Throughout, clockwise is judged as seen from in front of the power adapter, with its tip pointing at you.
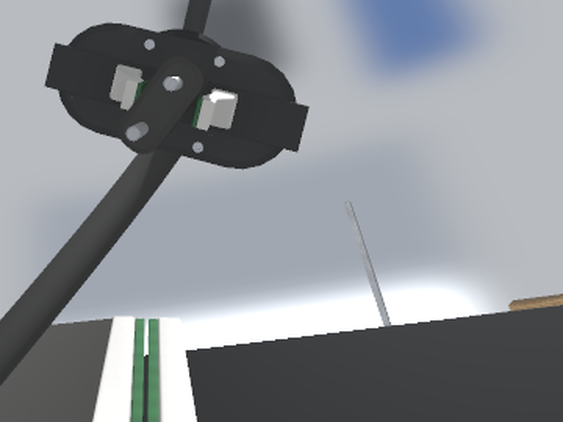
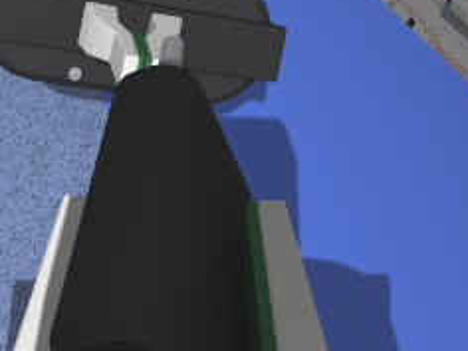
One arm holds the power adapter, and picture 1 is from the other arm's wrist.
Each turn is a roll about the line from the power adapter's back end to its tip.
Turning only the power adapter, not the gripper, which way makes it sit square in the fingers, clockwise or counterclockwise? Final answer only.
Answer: Counterclockwise

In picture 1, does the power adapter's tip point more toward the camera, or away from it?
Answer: Toward
